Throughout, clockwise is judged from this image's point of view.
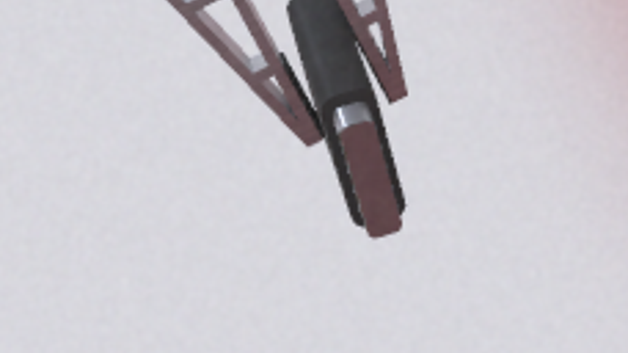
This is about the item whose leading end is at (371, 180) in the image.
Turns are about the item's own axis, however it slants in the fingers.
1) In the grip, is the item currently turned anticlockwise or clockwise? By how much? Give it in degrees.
clockwise, 11°
